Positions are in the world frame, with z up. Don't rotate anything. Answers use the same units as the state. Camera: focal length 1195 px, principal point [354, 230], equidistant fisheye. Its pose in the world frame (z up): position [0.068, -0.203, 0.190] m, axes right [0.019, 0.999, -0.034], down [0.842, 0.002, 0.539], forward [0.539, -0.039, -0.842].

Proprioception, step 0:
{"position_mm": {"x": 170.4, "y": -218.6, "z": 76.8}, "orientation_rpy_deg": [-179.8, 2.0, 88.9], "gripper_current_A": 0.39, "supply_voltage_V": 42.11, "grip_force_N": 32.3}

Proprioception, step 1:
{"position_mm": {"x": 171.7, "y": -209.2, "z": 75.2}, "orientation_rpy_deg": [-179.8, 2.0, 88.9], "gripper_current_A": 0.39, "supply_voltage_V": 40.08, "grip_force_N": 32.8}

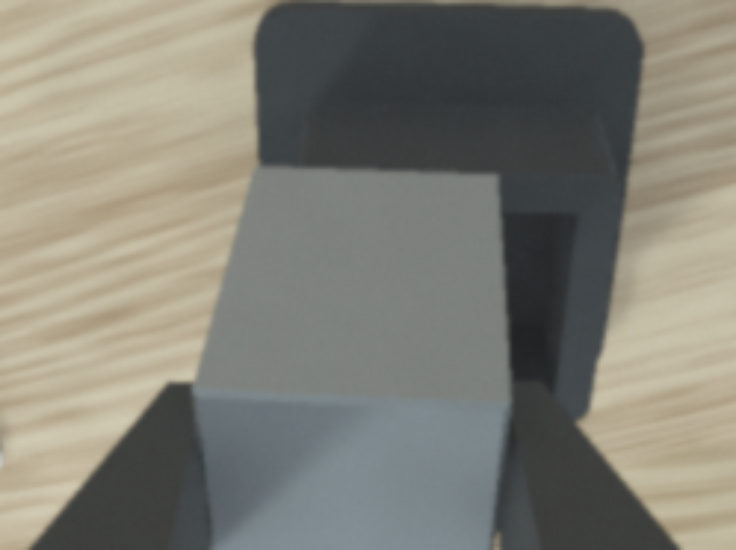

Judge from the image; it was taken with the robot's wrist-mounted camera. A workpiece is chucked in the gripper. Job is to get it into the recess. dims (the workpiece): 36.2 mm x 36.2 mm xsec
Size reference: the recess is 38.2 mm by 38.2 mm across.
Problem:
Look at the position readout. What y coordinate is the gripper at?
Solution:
-209.2 mm
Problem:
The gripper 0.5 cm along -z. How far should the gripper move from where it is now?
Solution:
{"x": 0.0, "y": 0.0, "z": -5.0}
